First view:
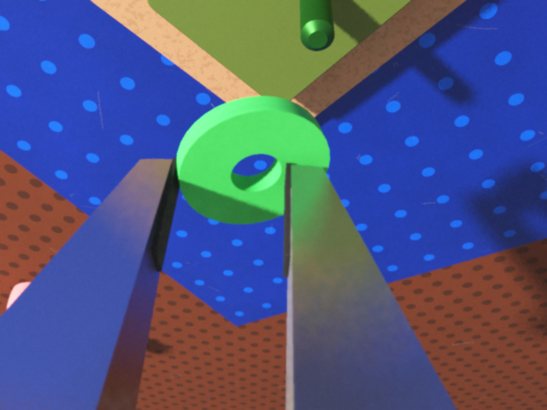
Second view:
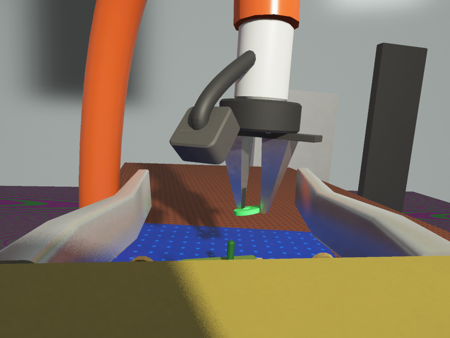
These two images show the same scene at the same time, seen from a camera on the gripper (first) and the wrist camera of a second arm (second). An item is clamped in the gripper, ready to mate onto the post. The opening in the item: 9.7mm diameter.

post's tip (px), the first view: [317, 39]
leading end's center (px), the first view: [251, 157]
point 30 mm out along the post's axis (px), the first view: [323, 124]
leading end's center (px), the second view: [248, 212]
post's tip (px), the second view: [231, 240]
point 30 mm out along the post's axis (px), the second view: [233, 213]
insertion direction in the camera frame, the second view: [-0.06, 0.99, 0.16]
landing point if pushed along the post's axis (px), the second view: [245, 242]
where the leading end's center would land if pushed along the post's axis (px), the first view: [258, 66]
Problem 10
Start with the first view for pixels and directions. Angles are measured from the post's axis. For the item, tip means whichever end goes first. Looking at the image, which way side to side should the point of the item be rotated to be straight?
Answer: Right
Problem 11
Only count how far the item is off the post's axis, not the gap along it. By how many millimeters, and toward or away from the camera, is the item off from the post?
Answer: 7 mm away from the camera.
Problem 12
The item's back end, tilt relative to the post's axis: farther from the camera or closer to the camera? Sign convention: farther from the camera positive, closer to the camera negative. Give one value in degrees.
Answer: 0
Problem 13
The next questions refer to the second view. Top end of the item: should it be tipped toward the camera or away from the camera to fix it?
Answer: toward
